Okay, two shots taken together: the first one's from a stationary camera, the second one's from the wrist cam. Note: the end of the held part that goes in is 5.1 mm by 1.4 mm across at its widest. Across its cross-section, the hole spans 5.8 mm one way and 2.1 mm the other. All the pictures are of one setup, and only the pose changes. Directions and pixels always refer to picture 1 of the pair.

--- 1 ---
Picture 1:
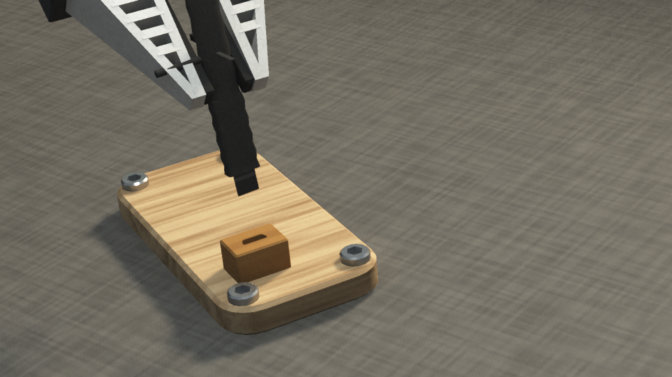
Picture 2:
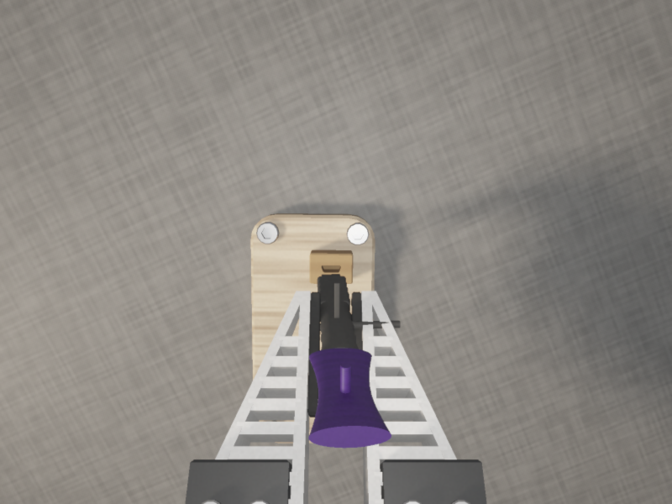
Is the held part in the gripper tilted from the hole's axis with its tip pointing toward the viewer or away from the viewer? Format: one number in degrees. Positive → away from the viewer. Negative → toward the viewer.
-6
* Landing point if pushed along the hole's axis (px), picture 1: (253, 239)
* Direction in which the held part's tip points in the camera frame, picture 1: [0.19, 0.90, 0.38]

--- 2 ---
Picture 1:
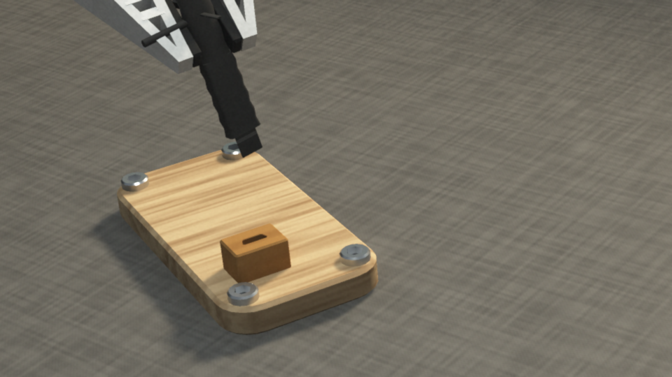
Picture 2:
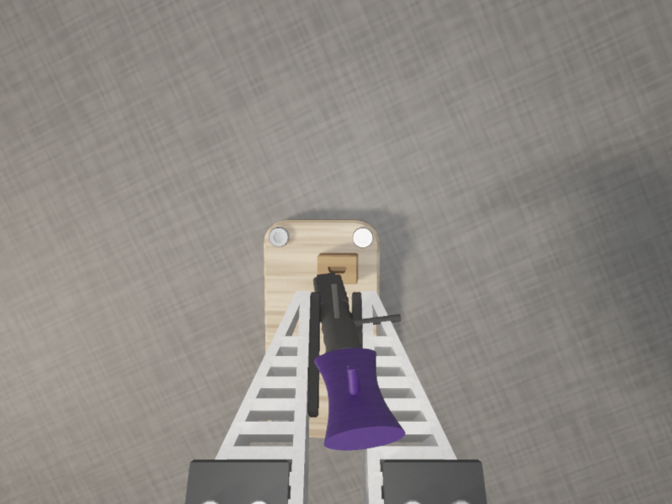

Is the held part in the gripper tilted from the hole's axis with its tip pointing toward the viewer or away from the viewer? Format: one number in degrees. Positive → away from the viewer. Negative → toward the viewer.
-6
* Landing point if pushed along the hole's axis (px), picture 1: (262, 240)
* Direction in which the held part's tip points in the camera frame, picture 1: [0.32, 0.87, 0.38]

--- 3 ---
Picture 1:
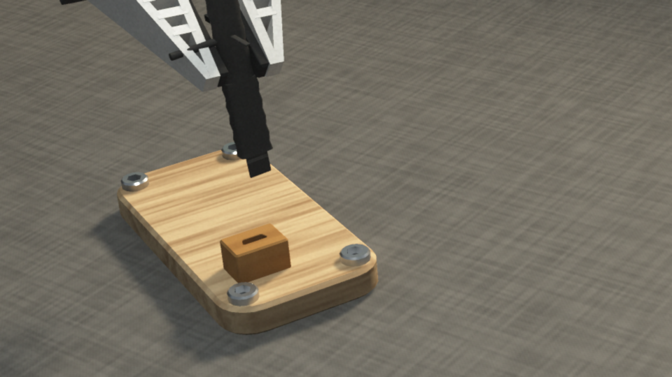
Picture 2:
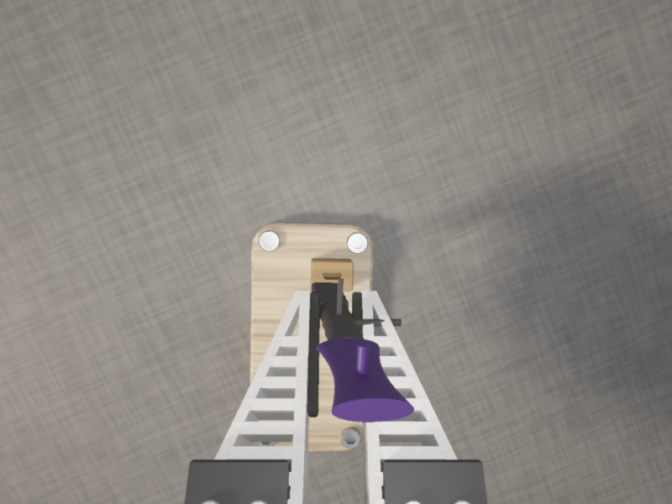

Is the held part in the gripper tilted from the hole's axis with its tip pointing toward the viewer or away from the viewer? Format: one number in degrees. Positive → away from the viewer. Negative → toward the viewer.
-3
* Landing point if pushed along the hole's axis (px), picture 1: (267, 234)
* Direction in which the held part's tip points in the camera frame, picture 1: [0.18, 0.89, 0.43]

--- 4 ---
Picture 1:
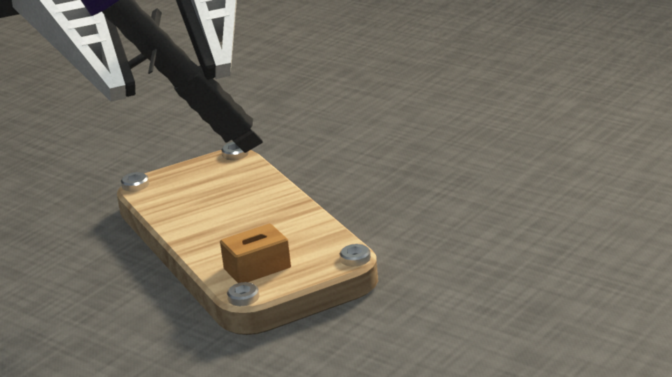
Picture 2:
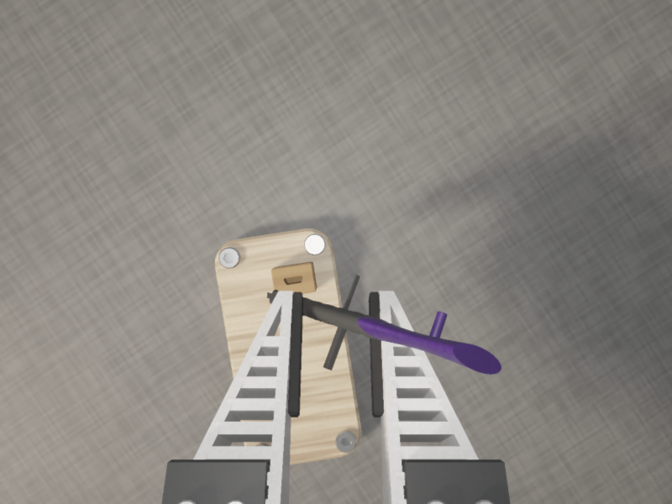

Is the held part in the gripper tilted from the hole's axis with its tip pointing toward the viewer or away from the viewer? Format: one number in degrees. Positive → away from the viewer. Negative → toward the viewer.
6
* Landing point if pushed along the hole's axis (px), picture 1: (265, 229)
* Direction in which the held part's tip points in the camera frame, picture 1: [0.60, 0.63, 0.50]

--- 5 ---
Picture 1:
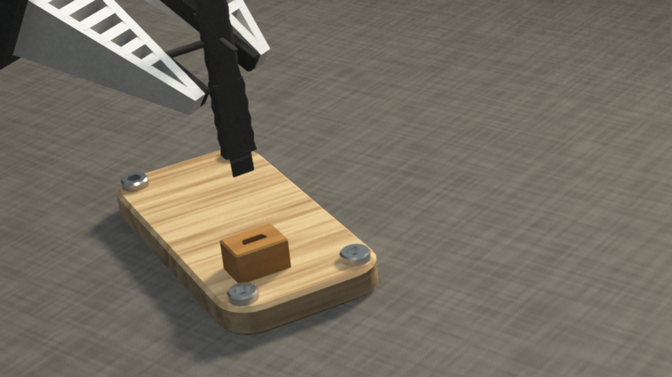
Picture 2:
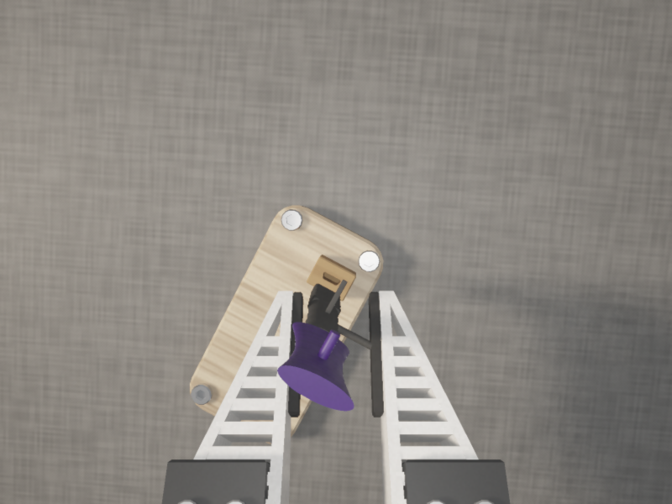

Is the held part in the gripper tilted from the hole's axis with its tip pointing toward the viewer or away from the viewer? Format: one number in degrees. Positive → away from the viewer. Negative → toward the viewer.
1
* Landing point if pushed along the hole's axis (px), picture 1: (251, 236)
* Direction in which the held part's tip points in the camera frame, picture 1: [0.13, 0.86, 0.49]
